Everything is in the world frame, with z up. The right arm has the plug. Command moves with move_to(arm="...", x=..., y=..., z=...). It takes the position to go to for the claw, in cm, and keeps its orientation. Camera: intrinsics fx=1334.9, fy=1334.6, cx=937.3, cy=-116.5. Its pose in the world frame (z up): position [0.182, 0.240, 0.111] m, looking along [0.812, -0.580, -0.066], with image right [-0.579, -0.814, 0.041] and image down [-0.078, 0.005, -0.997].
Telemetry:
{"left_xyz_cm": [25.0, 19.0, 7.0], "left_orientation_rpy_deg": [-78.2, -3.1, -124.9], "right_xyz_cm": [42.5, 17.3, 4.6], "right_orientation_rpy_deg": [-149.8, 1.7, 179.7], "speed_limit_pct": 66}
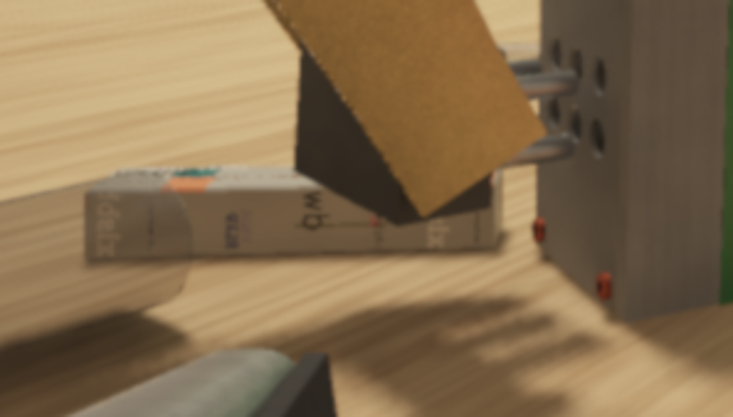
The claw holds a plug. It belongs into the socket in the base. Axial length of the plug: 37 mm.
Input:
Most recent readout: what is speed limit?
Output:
66%
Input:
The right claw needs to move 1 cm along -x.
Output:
move_to(arm="right", x=41.5, y=17.3, z=4.6)
